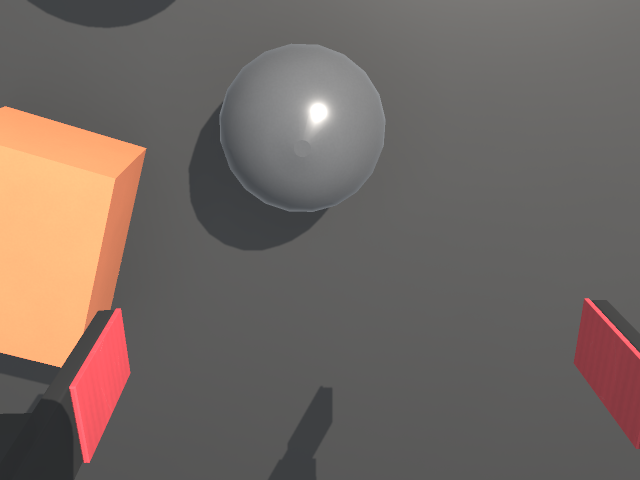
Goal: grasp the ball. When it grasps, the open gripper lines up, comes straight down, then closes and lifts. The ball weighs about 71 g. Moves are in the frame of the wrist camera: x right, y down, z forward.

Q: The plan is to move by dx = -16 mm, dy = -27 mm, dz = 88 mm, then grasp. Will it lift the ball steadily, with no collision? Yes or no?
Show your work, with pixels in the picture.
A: Open fingertips: [156, 230] and [437, 225]
Their height above the table: 43 mm
Way in: clear.
The fingers overlap it by 4 mm from their tips.
They only catch its edge, so the first finger pushes it aside.
Answer: No
